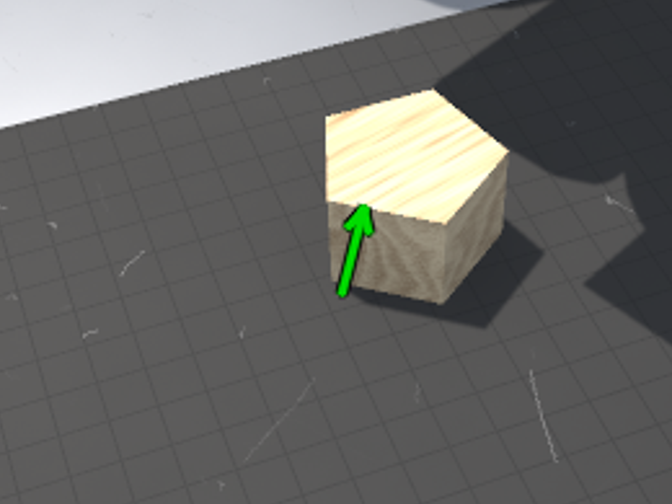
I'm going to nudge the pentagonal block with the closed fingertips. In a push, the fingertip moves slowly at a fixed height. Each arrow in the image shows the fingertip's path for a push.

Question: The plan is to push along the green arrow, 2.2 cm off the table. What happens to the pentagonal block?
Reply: It slides, and turns clockwise by about 20° (seen from above).
